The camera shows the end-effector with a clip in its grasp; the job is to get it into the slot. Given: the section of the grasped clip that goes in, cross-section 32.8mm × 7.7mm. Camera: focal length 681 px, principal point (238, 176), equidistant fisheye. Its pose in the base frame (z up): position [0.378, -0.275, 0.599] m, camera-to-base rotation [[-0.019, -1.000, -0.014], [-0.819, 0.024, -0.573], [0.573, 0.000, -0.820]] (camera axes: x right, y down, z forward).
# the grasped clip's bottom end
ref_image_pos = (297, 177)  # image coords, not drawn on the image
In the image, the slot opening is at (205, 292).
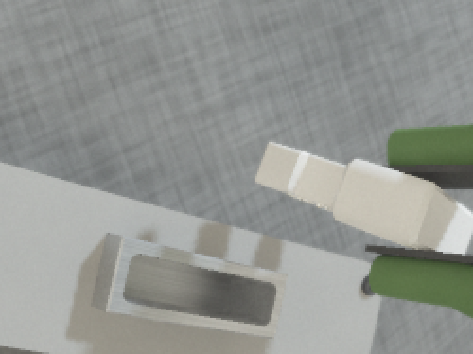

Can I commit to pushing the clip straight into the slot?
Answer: Not yet. Swing the clip's tail end 13.3° toward the top of the picture and 22.6° to the near side, pivoting on its leading end. Shift the clip 24.2 mm toward the bottom of the picture and 13.9 mm to the near side. Then guide it straight in.

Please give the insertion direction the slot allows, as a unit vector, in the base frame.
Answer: [0.00, 0.00, -1.00]

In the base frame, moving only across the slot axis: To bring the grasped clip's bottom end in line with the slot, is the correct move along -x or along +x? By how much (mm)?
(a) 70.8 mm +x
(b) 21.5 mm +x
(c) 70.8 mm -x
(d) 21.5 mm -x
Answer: d

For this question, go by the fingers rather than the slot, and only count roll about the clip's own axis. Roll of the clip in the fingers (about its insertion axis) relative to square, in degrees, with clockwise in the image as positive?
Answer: 1.5°

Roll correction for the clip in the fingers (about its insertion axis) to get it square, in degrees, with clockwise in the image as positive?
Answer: -1.5°

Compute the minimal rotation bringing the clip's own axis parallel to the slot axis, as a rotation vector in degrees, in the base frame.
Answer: [-20, 17, 0]

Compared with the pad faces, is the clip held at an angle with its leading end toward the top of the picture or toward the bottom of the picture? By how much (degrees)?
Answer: 12.2° up

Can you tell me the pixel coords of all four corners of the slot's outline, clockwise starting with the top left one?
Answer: (132, 251), (278, 284), (269, 327), (121, 301)

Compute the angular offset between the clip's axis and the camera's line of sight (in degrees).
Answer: 61.8

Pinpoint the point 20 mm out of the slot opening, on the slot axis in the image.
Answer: (269, 309)

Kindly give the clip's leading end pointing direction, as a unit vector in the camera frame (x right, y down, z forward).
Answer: [-0.79, -0.28, 0.54]

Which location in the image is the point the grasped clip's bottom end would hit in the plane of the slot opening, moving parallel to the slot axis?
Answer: (276, 177)

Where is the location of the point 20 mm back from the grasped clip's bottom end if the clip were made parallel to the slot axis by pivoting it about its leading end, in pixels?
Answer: (371, 178)

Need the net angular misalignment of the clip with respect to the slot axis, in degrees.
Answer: 26.0
